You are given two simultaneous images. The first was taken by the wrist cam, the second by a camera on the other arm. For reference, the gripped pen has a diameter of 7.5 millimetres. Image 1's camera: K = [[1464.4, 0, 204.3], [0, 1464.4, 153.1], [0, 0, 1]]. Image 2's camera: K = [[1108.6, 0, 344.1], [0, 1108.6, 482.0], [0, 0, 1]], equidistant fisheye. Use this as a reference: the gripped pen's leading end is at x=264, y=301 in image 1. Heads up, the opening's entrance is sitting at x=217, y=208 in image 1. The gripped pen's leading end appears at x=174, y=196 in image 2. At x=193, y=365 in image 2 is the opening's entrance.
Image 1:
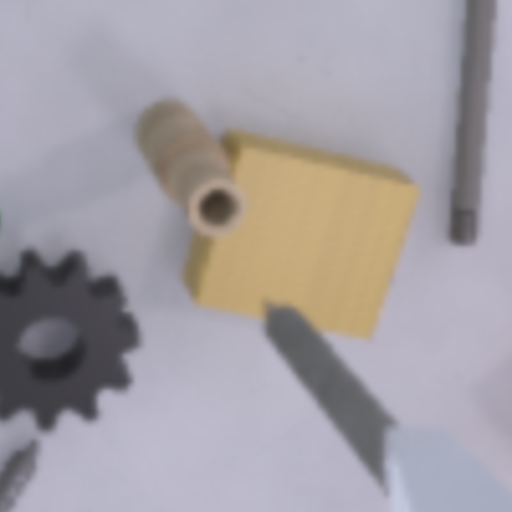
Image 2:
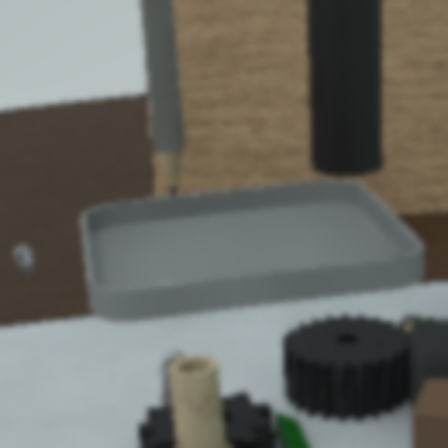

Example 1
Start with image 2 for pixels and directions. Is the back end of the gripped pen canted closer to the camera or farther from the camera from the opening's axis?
Closer
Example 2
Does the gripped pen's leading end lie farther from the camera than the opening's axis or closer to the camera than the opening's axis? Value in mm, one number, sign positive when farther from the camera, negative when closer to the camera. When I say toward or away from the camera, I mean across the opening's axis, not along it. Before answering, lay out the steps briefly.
Image 2: leading end at x=174, y=196, opening at x=193, y=365
Image 1: leading end at x=264, y=301, opening at x=217, y=208
Let g be the gap along the axis, d the offset away from image 2's camera, and s the offset to the right in image 2
s ≈ -1.1 mm
In image 2 it looks 41.0 mm out along the axis: 0.91 g + 0.42 d = 41.0
In image 1 it looks -2.1 mm across the axis (right is positive): -0.88 d - 0.48 s = -2.1
Solving: g = 43.7 mm, d = 3.0 mm
=> 3.0
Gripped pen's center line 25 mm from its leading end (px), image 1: x=306, y=352
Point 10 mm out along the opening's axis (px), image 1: x=228, y=224
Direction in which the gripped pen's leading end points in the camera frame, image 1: [-0.24, -0.24, 0.94]
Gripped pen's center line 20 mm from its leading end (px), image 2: x=166, y=116
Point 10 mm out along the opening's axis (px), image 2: x=190, y=328
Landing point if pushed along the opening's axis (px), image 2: x=188, y=360
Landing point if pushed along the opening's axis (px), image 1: x=215, y=223
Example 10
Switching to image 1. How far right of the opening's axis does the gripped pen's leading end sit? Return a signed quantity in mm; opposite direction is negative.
-0.5
